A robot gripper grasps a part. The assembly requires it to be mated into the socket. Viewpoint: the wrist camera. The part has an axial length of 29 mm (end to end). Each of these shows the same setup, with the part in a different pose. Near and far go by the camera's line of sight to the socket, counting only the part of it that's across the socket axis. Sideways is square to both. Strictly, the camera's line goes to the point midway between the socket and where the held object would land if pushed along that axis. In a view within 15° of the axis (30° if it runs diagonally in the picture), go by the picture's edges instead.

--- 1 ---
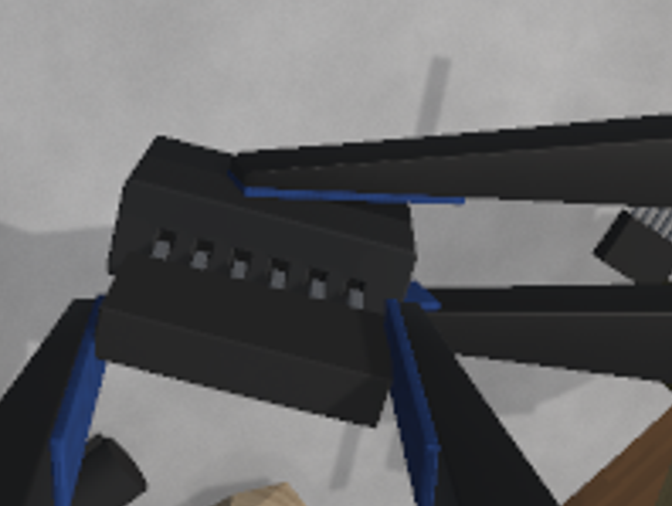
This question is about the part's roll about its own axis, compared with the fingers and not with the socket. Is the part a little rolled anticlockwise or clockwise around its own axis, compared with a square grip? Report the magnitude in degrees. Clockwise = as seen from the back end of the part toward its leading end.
Clockwise, 13 degrees
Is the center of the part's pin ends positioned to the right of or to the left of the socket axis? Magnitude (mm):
0 mm
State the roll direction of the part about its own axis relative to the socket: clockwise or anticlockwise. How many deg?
0 degrees
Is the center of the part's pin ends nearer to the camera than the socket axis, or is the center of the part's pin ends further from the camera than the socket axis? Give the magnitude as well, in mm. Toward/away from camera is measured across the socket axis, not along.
0 mm
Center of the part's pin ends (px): [259, 271]

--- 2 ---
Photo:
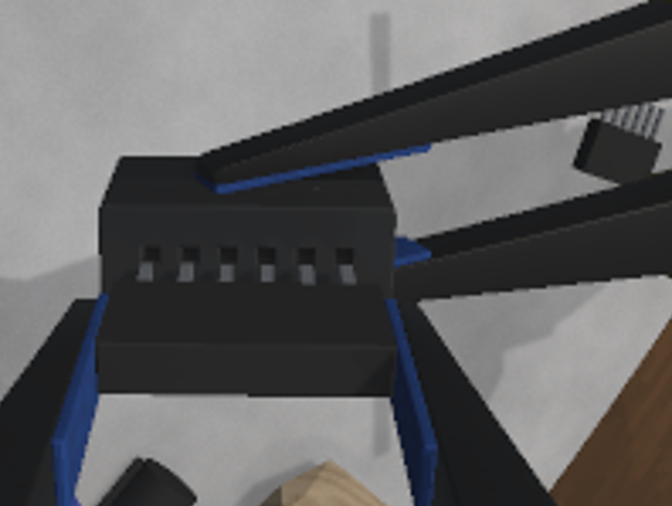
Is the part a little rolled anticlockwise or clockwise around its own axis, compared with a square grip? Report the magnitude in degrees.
0 degrees
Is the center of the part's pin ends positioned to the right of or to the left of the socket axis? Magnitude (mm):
0 mm
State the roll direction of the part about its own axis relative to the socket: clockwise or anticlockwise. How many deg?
0 degrees
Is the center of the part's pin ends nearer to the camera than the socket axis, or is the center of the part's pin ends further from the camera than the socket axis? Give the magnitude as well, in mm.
0 mm
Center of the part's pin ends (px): [246, 270]

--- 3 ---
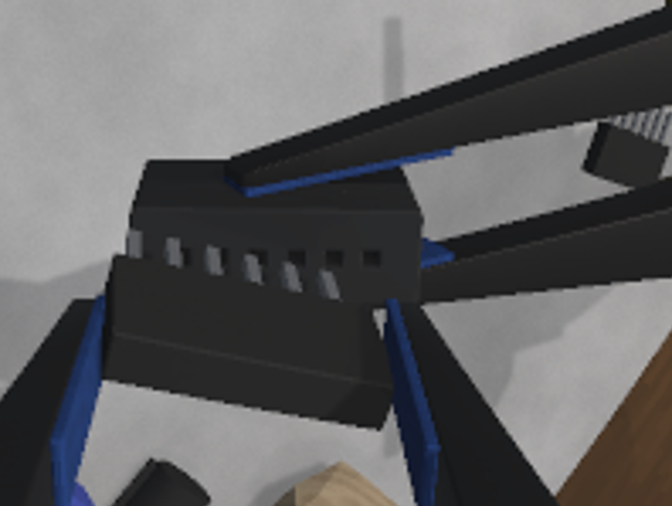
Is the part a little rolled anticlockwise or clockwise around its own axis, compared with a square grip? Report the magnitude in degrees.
Clockwise, 16 degrees
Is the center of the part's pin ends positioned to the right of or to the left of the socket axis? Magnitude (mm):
Left, 6 mm
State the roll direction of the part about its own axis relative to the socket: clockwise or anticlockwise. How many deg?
Clockwise, 15 degrees
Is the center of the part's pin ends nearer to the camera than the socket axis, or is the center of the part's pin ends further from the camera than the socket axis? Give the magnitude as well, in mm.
Nearer, 3 mm
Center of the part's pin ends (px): [230, 256]

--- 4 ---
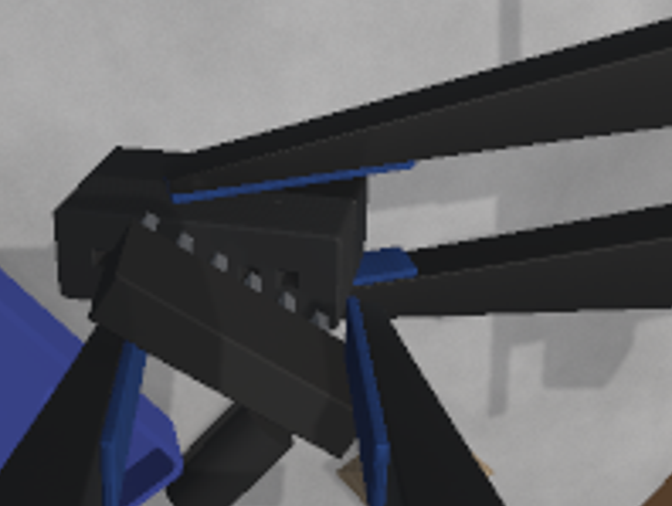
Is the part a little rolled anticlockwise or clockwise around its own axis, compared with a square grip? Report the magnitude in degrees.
Clockwise, 31 degrees
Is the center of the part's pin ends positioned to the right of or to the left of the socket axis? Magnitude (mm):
Right, 5 mm
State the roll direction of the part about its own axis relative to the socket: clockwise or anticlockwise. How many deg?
Clockwise, 31 degrees
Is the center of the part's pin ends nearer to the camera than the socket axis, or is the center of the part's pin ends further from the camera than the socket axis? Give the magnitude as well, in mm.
Nearer, 5 mm
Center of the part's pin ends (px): [235, 269]
